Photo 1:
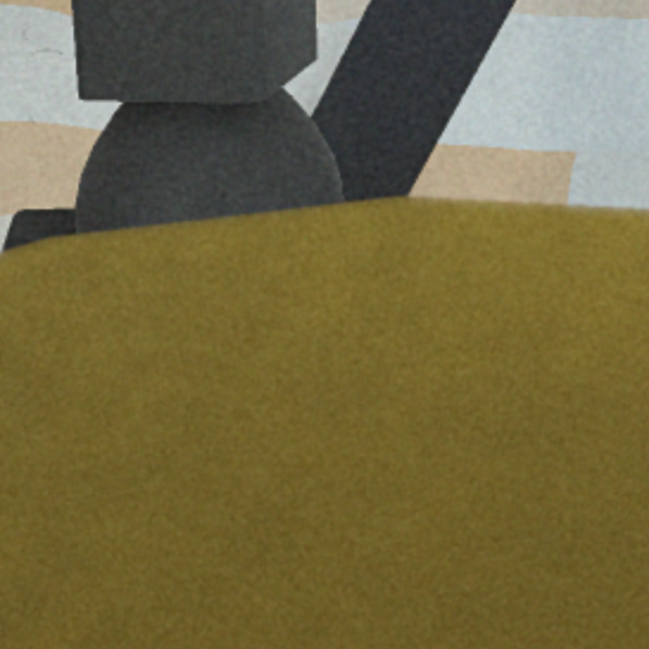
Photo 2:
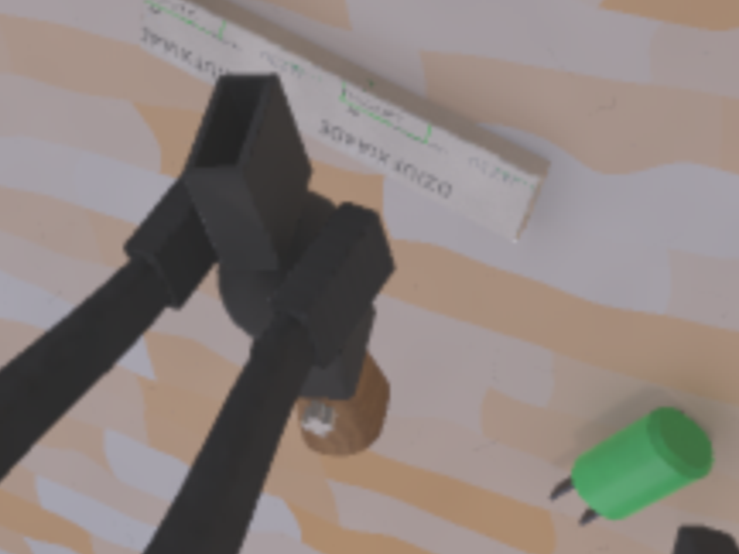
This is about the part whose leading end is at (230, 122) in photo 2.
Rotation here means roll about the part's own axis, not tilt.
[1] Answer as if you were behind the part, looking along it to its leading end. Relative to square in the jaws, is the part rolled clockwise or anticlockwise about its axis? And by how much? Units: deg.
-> Clockwise, 19.8°
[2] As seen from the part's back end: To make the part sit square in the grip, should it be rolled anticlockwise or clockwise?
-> Anticlockwise
